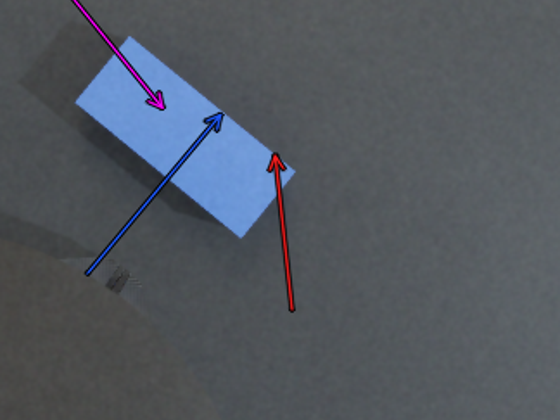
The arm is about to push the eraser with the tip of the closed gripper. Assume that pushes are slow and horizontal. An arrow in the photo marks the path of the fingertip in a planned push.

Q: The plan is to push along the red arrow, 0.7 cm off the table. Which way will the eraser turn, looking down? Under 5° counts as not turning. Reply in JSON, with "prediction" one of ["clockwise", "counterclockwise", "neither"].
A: {"prediction": "counterclockwise"}
